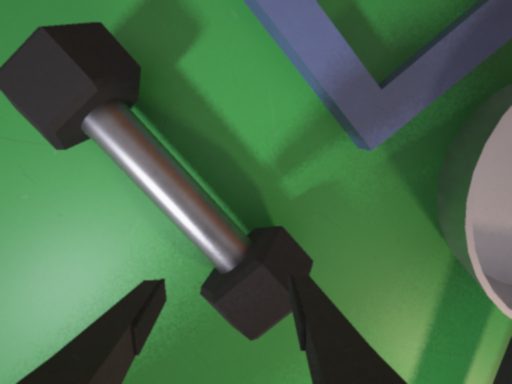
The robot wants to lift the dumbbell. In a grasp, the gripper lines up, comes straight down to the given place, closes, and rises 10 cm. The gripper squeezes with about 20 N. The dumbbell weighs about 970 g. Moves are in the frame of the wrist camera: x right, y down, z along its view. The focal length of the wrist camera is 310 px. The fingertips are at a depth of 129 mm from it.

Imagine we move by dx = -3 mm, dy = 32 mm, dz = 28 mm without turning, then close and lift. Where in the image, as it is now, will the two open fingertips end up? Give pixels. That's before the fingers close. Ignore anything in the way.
[177, 335] and [278, 332]

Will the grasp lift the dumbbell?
No
